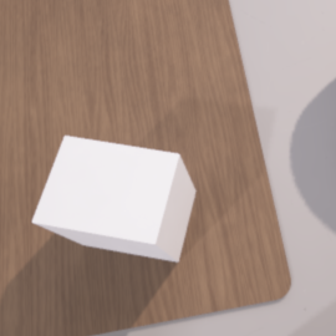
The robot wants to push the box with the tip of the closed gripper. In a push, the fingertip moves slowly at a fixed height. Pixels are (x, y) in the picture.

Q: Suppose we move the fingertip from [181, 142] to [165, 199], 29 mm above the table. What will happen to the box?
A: It slides, and turns clockwise by about 35° (seen from above).
